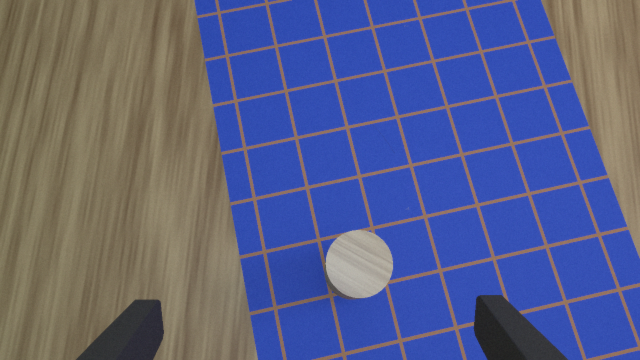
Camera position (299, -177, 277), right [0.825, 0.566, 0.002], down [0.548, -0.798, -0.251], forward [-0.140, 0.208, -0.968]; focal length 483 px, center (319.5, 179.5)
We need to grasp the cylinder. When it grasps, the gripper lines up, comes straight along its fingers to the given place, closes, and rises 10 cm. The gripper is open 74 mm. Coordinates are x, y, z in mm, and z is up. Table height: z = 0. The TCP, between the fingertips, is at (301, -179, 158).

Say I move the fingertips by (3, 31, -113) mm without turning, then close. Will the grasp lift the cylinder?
Yes.
